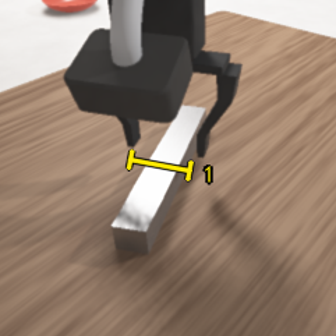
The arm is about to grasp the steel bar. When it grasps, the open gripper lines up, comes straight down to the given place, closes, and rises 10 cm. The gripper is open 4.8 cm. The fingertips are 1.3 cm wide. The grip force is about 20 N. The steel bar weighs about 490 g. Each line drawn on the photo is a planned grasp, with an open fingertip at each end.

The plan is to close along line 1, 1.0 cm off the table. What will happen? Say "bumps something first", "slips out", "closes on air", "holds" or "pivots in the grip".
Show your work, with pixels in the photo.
Open fingertips: (130, 159) and (189, 170)
Way in: clear.
The fingers overlap it by 1.0 cm from their tips.
Width at the pads: 2.1 cm
Once gripped, the pads press on it head-on.
Weight: about 490 g
Center of mass: (168, 166), 0.1 cm horizontally from the middle of where it's gripped
The pads can hold that.
Answer: holds
